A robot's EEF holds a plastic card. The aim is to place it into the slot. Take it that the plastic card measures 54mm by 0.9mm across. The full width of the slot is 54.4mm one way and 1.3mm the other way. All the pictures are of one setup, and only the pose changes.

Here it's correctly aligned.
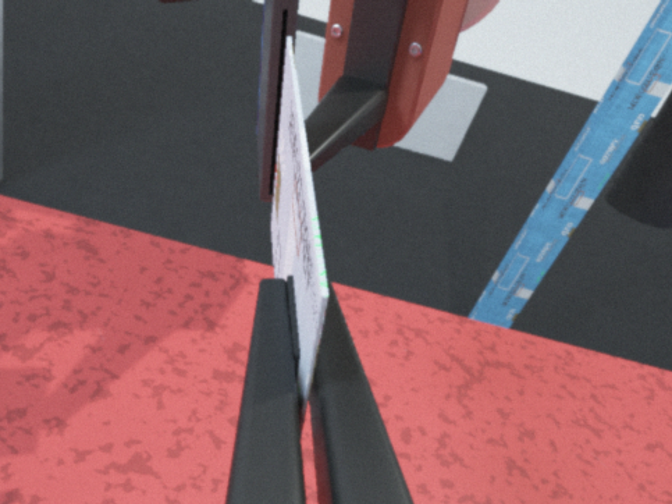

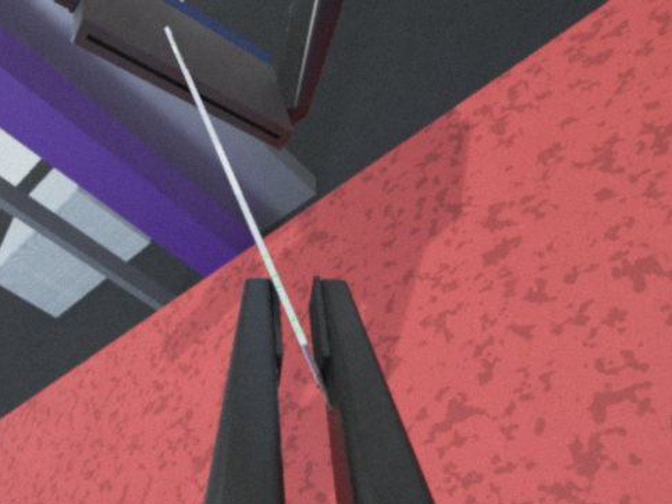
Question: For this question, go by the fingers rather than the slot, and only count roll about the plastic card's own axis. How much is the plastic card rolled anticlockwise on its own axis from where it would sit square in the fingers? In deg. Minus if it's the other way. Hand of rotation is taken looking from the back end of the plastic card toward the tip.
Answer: +19

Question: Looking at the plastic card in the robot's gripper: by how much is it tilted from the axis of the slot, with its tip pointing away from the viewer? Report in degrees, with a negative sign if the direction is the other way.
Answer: -5

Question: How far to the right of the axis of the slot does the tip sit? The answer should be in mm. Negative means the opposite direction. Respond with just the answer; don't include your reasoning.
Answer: +2.6

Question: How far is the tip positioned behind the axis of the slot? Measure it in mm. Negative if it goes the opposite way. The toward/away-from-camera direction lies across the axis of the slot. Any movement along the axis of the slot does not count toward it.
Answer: +6.8
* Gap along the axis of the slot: 3.6 mm

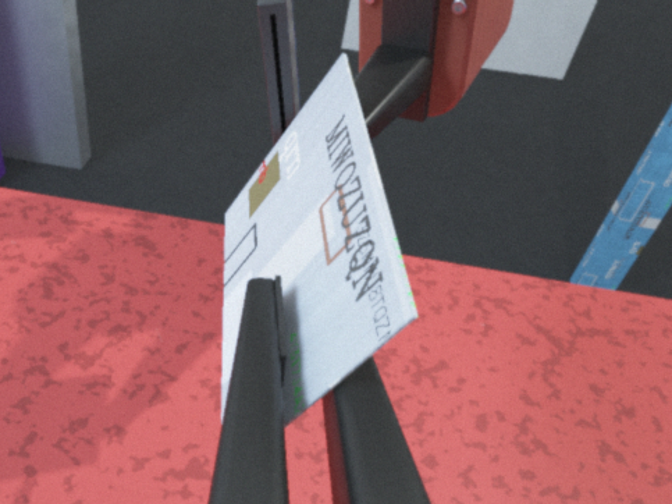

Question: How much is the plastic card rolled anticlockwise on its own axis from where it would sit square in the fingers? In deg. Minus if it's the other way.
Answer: -30

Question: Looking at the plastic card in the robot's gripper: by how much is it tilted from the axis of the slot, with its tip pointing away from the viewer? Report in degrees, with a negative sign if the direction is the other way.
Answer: +4

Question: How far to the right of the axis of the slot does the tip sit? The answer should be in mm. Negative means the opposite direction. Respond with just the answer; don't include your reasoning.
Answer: -0.8

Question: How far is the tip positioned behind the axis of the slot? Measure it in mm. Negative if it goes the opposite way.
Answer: +4.6
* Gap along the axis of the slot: 2.7 mm

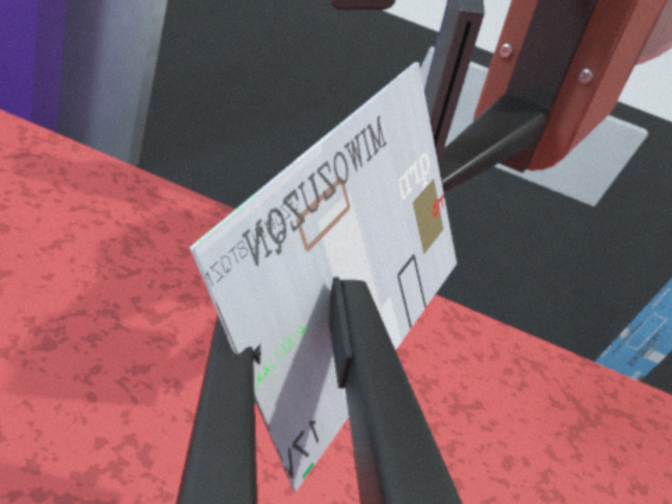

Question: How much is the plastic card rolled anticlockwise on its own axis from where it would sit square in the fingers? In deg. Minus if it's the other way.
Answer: +26

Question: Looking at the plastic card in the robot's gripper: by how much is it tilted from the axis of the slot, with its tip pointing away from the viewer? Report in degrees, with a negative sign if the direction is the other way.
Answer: +6

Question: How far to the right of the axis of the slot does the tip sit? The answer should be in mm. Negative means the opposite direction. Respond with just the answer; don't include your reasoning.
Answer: -0.8

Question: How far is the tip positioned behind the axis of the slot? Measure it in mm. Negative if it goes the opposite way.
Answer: -3.3
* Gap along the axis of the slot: 34.1 mm

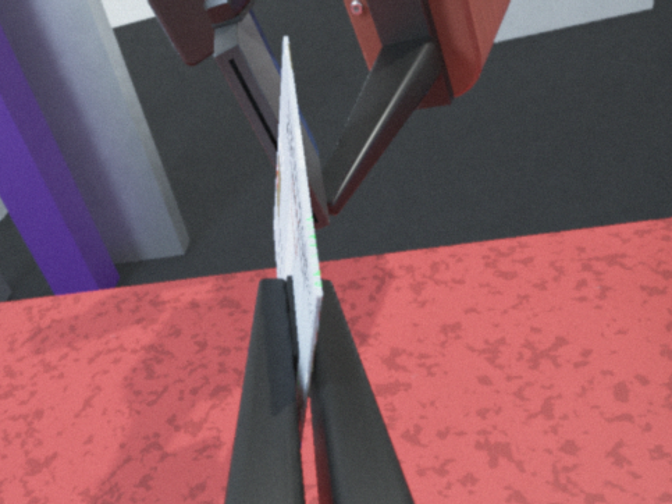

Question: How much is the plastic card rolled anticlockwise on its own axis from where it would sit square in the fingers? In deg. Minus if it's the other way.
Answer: +2

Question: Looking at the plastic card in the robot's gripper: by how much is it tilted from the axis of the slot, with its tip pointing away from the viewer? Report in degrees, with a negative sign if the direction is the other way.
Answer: 0

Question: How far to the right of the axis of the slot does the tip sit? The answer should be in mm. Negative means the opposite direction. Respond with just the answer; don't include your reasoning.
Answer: +0.6

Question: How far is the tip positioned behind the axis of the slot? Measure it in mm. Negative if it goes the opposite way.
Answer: -2.5
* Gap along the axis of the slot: 0.6 mm

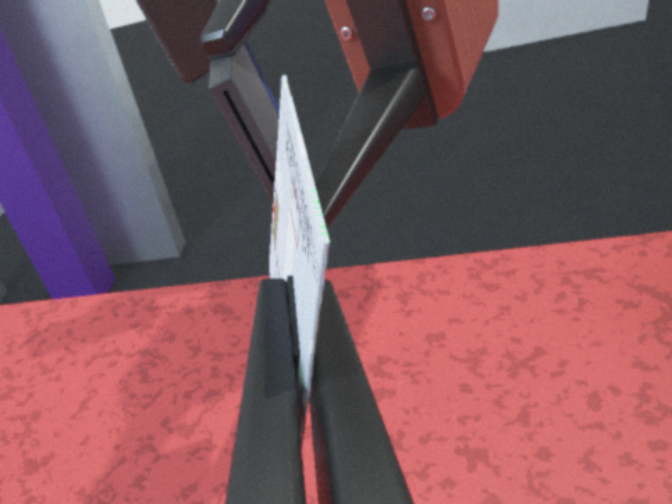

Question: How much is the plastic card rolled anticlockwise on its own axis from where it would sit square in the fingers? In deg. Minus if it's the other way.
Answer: 0

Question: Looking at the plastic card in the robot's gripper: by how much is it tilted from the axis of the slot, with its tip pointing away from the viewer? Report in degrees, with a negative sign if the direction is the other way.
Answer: +11

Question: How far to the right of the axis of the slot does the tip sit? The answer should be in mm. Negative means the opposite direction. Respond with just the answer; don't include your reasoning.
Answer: +2.2

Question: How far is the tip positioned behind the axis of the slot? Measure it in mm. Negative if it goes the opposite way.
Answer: -2.4
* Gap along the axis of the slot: 7.2 mm

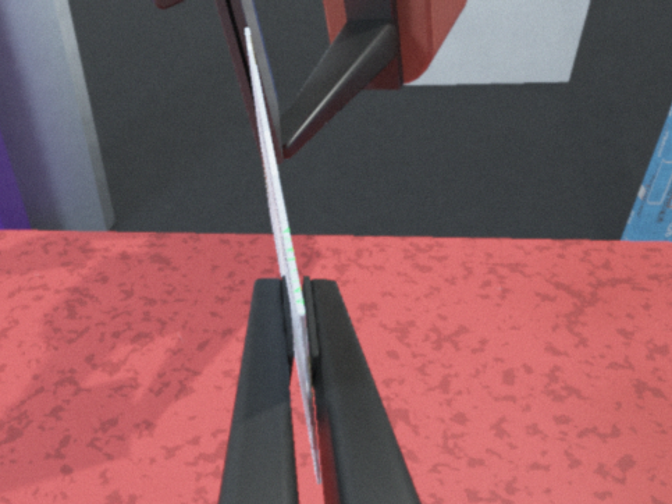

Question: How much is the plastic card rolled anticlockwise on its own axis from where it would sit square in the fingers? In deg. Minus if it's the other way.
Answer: +10

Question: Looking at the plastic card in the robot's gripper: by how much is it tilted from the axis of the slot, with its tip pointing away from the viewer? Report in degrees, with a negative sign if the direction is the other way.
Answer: -3

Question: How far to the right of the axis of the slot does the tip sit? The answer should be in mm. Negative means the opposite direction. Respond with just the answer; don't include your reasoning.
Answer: +2.7

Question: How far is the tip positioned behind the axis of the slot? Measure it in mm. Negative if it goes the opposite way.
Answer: +4.2
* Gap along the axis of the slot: 23.3 mm

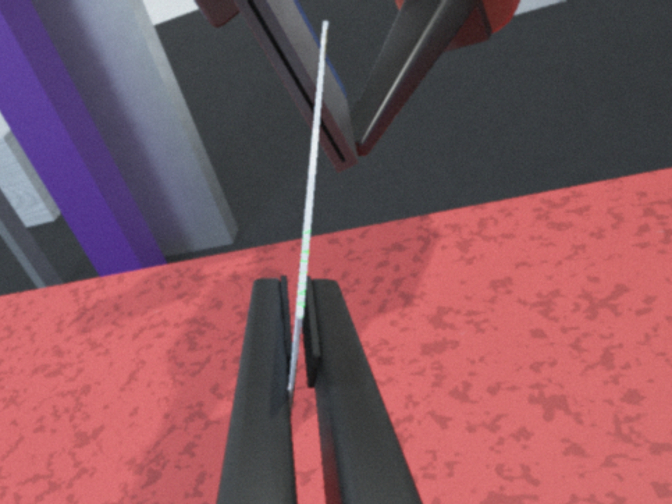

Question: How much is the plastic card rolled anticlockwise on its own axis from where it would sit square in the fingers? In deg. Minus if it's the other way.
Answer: +2

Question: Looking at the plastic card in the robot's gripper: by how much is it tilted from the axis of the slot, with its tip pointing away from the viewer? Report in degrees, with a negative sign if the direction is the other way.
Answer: -2

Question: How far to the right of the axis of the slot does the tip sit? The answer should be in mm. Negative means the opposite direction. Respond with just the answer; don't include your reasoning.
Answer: +3.1

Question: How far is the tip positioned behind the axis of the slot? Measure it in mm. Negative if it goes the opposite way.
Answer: +7.8
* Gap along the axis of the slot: 9.1 mm
